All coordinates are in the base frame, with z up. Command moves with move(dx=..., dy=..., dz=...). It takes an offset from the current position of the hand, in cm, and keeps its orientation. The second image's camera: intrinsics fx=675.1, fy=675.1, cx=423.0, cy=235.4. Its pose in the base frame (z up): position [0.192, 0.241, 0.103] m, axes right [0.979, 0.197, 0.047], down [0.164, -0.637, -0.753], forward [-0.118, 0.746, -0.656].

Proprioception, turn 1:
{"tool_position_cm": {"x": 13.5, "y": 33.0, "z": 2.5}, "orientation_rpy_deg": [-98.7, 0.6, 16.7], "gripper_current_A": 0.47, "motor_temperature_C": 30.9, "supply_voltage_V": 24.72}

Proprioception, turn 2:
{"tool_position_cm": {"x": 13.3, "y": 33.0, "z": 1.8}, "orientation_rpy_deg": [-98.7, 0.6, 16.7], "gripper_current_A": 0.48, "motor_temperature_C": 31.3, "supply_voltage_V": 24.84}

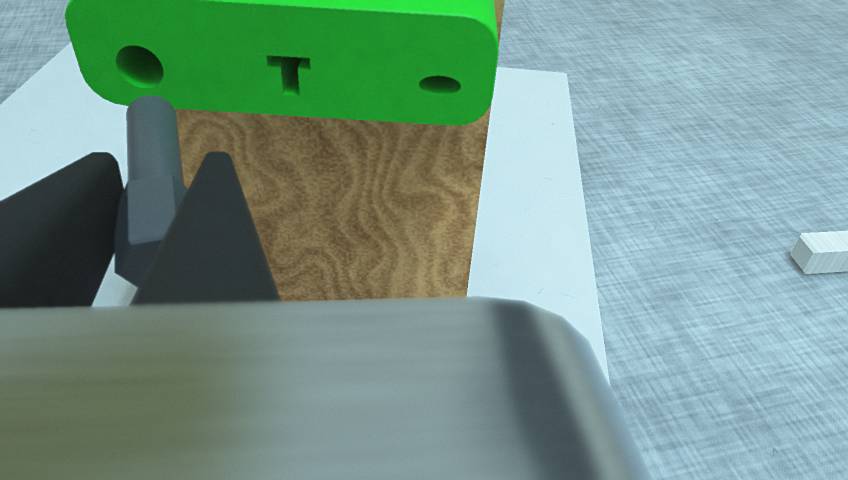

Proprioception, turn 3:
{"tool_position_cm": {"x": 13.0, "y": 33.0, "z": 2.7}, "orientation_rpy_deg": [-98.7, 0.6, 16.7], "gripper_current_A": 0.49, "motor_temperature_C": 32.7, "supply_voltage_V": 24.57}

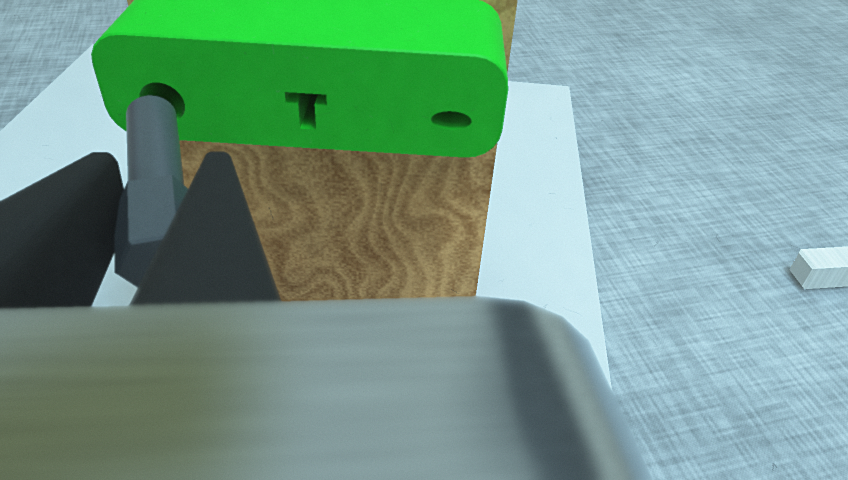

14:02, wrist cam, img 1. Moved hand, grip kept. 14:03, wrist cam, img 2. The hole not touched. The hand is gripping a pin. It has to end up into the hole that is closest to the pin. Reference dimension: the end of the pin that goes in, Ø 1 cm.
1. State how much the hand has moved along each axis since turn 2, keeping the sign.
{"x": -0.3, "y": 0.0, "z": 0.9}
